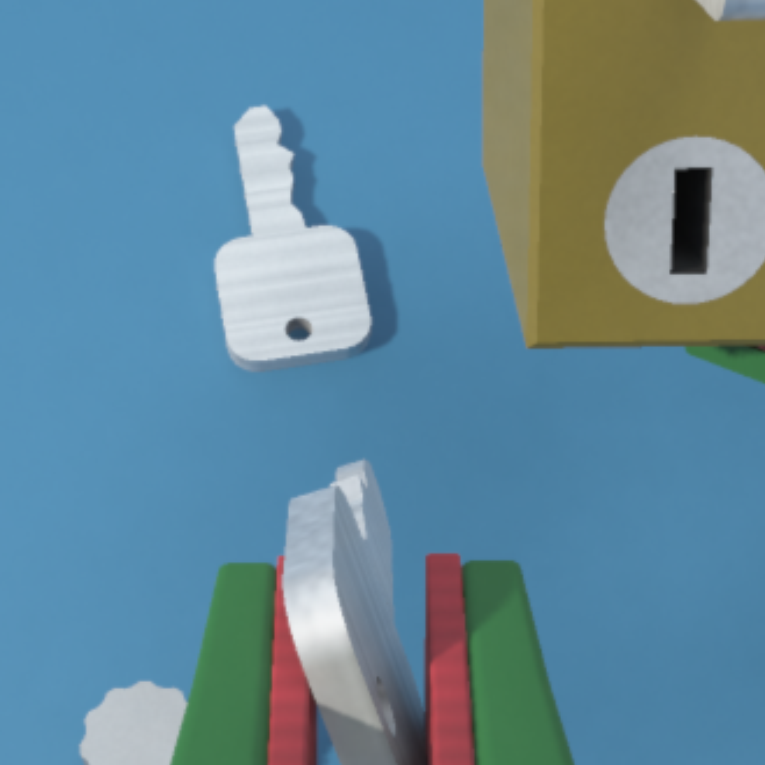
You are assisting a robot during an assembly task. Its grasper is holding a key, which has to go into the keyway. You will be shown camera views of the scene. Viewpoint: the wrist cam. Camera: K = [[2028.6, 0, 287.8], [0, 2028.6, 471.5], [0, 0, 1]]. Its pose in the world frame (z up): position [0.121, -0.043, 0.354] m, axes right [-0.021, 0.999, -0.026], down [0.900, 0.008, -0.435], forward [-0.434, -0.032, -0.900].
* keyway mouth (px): [691, 221]
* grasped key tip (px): [361, 479]
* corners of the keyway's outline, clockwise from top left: [674, 168], [712, 167], [707, 273], [669, 274]
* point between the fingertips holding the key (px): [369, 636]
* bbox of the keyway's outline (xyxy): [669, 167, 712, 274]
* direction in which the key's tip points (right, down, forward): [0.03, -0.37, 0.93]
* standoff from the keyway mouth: 9 mm
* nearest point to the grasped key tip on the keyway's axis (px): [708, 251]
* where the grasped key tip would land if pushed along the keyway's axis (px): [361, 439]

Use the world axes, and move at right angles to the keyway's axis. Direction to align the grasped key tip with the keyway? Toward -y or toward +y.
+y

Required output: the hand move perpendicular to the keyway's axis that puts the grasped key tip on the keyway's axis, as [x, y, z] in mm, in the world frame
[-13.3, 27.4, 14.6]

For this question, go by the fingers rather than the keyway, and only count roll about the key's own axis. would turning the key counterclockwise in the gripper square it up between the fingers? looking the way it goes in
no

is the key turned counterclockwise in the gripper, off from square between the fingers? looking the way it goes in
yes

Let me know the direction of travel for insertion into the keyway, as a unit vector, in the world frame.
[-0.74, 0.00, -0.67]

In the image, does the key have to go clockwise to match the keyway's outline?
Yes.

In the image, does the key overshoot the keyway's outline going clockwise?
No.

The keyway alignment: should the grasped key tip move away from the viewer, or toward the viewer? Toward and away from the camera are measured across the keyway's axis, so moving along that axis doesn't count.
toward
